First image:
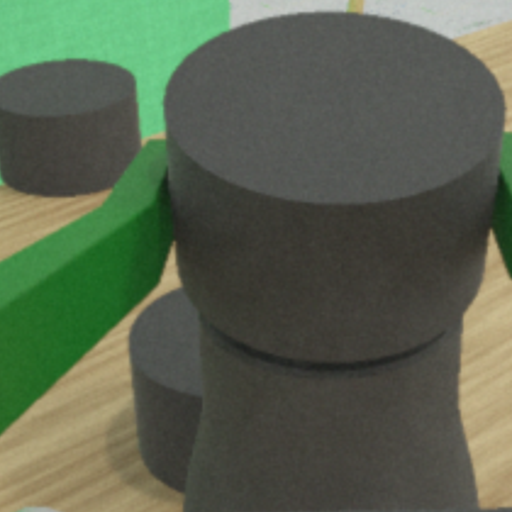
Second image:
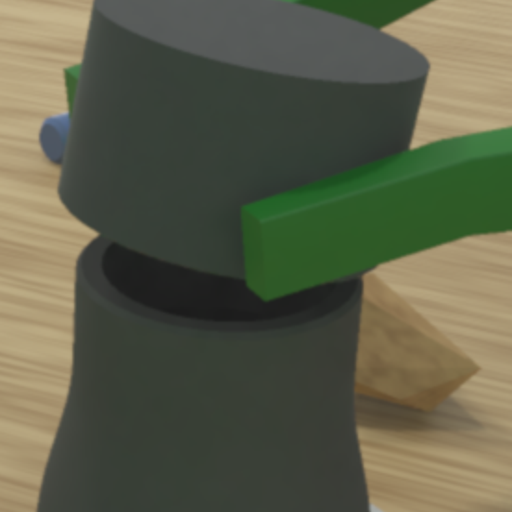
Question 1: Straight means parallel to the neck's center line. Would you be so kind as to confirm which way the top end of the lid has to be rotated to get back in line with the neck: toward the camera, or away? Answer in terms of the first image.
Away

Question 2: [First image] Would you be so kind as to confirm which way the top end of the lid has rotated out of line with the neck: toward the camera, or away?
Toward
